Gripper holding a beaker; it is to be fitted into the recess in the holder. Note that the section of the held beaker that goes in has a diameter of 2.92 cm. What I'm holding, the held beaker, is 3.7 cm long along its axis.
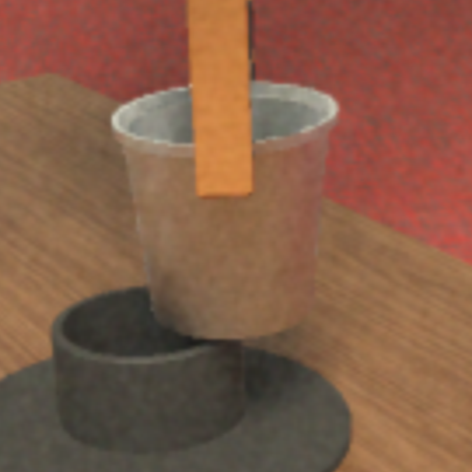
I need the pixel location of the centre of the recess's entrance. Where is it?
[146, 320]

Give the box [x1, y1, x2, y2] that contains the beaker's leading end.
[153, 277, 312, 339]

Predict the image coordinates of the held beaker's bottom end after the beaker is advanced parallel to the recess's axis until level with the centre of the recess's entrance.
[233, 317]

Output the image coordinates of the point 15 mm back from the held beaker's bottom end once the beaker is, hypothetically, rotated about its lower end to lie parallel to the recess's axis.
[229, 229]

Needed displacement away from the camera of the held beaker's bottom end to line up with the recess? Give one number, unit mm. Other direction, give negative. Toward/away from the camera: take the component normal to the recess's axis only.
0.8

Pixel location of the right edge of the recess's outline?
[231, 315]

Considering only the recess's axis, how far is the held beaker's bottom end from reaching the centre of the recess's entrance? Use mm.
2.0 mm

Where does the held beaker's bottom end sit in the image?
[232, 306]
